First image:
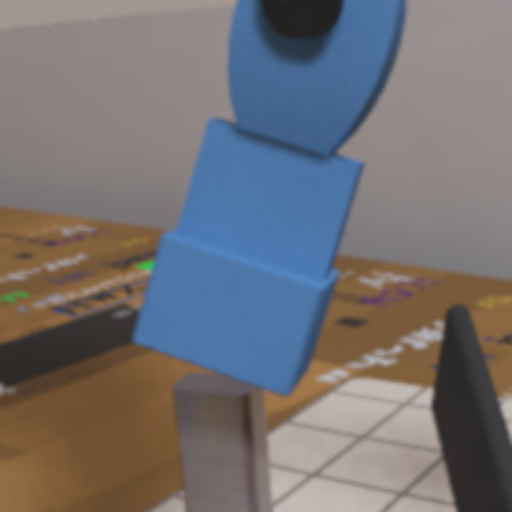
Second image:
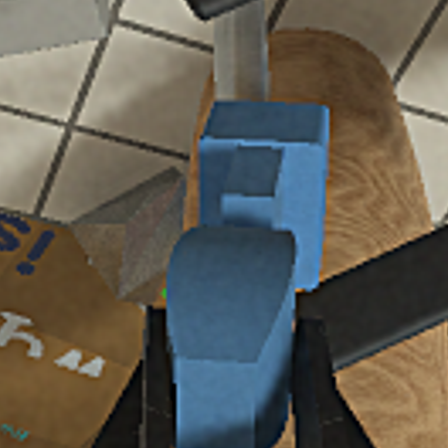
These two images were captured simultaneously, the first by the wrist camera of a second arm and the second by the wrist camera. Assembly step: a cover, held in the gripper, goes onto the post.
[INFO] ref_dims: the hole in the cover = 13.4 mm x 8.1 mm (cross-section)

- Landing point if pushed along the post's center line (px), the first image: (226, 393)
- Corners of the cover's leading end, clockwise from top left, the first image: (129, 342), (166, 318), (309, 368), (288, 398)
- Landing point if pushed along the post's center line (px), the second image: (268, 147)
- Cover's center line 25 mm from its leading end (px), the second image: (251, 249)
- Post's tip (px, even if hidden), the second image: (243, 158)
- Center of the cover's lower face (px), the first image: (223, 356)
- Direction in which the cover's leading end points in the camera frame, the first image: [-0.27, 0.94, 0.21]
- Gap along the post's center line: 5.5 mm
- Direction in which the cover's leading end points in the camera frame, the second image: [0.10, -0.49, 0.86]
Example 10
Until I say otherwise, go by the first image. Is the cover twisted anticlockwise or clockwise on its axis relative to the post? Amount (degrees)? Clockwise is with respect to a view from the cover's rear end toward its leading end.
10.4° anticlockwise
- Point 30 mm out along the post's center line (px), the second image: (249, 309)
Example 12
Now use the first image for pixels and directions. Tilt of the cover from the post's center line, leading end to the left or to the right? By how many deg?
21.1° left
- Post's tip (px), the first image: (217, 383)
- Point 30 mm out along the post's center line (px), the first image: (197, 176)
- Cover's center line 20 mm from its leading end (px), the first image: (264, 218)
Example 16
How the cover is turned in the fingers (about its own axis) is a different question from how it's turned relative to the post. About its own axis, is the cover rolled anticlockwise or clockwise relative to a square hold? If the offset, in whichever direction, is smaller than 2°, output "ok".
Anticlockwise
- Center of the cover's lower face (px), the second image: (269, 172)
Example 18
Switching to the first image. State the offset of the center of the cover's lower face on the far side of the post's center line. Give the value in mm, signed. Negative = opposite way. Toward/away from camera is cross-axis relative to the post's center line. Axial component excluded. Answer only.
-4.2
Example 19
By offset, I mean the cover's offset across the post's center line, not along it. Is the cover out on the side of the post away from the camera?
No
